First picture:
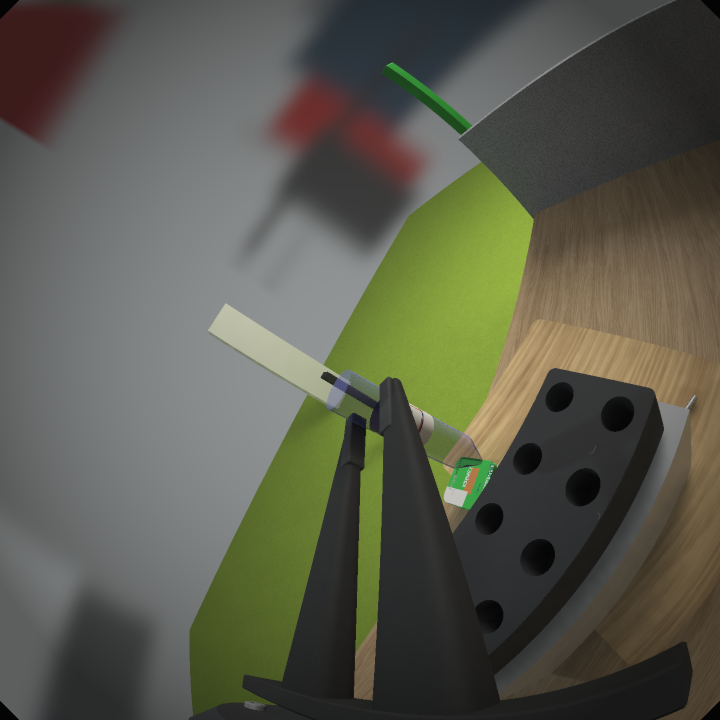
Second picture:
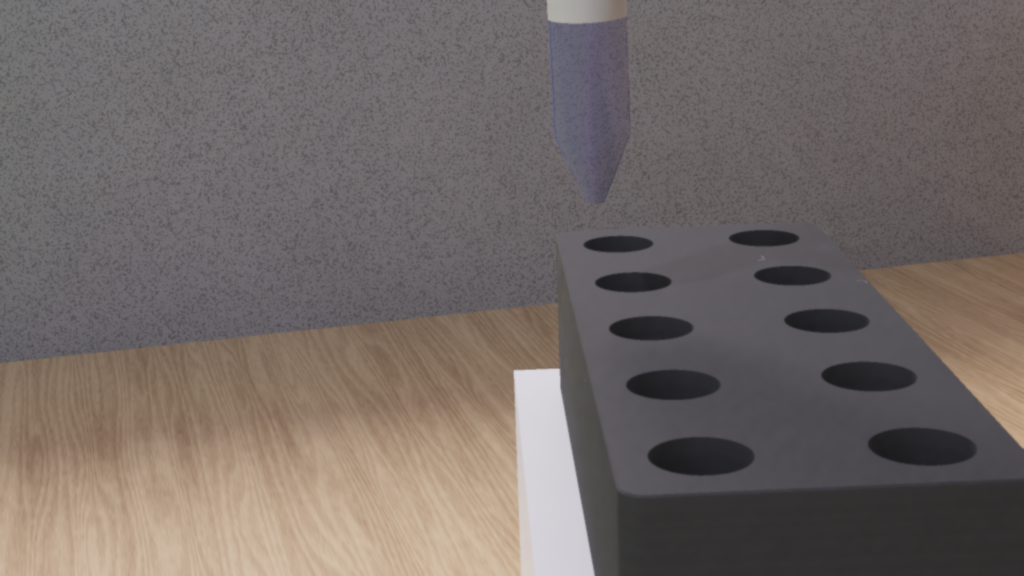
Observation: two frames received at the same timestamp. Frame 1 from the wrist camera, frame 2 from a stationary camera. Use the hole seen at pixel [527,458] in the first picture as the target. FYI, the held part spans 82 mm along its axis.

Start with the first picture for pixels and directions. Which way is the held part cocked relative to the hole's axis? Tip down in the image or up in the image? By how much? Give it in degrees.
Up, 3°
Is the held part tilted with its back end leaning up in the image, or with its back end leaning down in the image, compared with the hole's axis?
Down
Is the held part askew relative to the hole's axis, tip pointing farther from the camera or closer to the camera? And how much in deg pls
Closer, 1°
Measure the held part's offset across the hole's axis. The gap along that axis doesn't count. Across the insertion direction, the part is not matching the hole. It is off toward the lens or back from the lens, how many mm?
Back from the lens, 9.1 mm.
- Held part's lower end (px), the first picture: (479,461)
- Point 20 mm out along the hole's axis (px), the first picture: (508,445)
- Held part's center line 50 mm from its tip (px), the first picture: (404,424)
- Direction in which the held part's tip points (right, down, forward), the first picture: [0.82, 0.48, 0.31]
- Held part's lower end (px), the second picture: (595,201)
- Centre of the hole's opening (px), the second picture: (633,282)
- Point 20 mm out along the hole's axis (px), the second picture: (631,198)
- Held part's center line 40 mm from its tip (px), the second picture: (587,22)
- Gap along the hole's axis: 22.8 mm
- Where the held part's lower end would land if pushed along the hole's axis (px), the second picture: (597,299)
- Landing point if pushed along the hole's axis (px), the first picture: (502,474)
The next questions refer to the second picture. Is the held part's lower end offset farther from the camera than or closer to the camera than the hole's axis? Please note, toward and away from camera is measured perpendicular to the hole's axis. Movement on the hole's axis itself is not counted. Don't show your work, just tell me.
Closer
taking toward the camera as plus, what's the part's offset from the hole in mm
+14.6 mm
